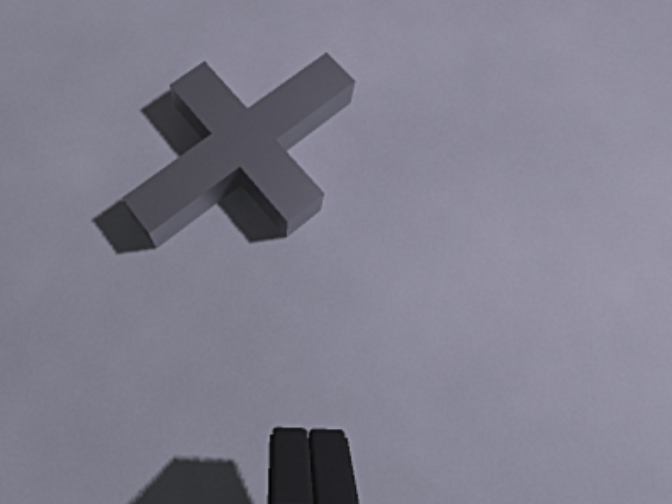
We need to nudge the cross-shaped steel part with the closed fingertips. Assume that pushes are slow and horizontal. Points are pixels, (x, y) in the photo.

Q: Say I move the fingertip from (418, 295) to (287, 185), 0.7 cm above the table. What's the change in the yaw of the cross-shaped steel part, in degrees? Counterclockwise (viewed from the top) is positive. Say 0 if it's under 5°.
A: 0
